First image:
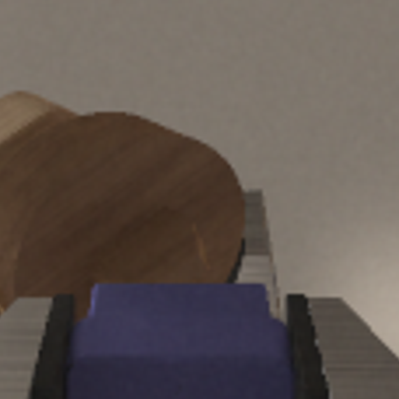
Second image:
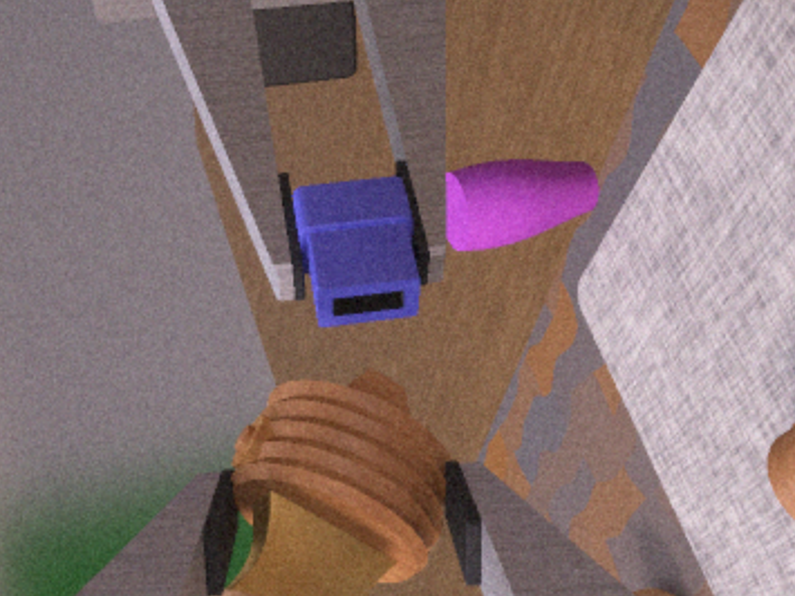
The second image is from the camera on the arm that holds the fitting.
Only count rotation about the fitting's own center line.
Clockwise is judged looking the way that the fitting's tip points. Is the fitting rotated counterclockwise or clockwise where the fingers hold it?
clockwise
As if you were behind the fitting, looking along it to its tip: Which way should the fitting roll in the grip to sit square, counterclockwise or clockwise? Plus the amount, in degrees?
counterclockwise, 29 degrees
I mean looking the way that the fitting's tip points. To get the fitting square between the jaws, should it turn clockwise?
no
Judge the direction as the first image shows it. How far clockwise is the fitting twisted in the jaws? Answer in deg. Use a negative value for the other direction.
-29
